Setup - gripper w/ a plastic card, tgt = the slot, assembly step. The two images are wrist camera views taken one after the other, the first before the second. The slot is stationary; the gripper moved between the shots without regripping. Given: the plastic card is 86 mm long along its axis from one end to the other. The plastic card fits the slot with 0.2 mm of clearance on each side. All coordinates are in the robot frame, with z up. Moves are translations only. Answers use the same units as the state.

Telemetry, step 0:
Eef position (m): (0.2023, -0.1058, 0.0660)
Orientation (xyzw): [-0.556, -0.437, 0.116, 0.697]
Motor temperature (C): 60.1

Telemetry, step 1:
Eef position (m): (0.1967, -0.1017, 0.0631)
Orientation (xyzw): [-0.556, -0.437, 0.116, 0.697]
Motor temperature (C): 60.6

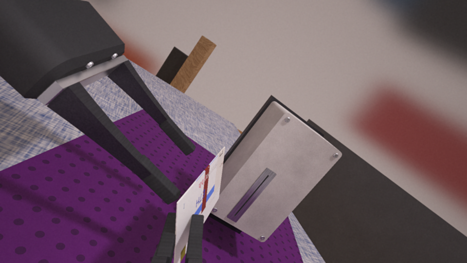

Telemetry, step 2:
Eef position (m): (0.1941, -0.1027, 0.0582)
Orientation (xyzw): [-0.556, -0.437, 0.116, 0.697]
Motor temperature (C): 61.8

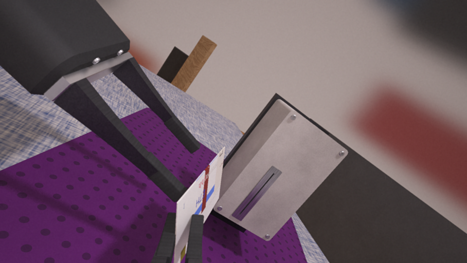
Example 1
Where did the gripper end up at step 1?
(0.1967, -0.1017, 0.0631)

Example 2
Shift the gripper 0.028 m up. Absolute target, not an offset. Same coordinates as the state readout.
(0.1941, -0.1027, 0.0862)
